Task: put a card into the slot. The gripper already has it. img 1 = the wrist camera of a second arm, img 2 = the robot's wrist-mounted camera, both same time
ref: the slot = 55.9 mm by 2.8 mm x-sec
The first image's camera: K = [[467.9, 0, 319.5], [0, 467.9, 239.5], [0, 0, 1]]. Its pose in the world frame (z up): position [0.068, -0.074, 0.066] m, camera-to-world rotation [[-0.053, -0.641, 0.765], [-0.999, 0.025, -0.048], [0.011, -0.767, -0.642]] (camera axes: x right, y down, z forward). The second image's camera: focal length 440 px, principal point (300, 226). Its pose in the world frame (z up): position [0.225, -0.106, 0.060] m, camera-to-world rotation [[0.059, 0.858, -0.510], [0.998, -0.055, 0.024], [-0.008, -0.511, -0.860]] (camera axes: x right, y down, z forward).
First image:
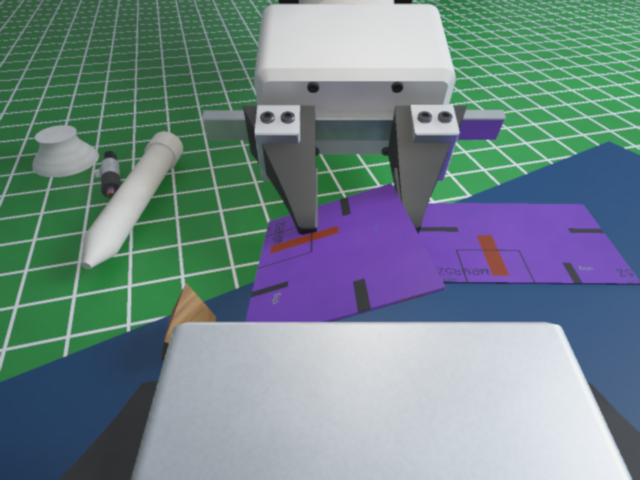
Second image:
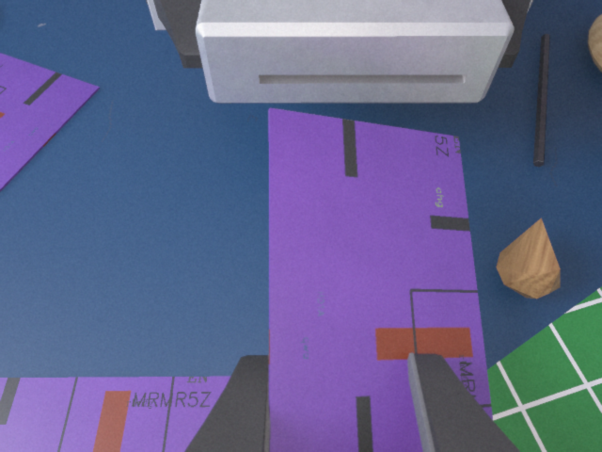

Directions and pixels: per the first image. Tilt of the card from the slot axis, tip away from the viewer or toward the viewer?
Toward
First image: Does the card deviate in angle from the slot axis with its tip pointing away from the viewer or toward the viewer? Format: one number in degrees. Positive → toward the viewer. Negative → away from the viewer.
19
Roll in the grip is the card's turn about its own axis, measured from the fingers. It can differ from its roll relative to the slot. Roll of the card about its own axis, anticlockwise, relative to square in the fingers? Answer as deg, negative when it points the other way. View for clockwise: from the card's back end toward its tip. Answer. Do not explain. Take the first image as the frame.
-18
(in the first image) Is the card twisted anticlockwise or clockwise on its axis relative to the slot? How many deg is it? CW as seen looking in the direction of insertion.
Clockwise, 18°
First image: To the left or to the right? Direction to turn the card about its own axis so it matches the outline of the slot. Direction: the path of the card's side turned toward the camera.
Right
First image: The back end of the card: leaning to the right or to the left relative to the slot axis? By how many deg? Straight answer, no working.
Left, 2°
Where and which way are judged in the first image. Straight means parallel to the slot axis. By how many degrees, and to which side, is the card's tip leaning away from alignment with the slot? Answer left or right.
2 degrees, right
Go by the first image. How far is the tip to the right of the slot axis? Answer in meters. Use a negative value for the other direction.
-0.0015
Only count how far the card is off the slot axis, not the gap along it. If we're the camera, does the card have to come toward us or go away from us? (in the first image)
toward us
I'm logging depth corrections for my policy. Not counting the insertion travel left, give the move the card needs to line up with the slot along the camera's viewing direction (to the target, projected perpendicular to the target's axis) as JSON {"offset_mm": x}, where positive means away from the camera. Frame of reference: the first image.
{"offset_mm": -3.2}
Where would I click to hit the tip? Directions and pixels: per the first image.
(340, 318)
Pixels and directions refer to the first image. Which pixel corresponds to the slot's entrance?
(348, 357)
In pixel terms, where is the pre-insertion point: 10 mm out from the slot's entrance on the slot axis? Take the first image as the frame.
(346, 321)
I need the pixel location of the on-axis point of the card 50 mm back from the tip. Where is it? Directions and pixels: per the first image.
(332, 238)
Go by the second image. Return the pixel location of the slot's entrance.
(362, 79)
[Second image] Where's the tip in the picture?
(370, 123)
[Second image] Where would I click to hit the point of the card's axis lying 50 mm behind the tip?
(383, 320)
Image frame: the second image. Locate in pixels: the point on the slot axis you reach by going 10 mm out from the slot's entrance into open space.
(365, 104)
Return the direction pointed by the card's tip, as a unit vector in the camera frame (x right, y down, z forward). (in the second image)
[-0.02, -0.97, 0.26]
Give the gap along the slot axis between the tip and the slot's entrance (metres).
0.0134 m
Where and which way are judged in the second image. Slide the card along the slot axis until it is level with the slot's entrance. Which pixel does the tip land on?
(365, 89)
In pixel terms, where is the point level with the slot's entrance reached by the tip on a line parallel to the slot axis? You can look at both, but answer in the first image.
(342, 365)
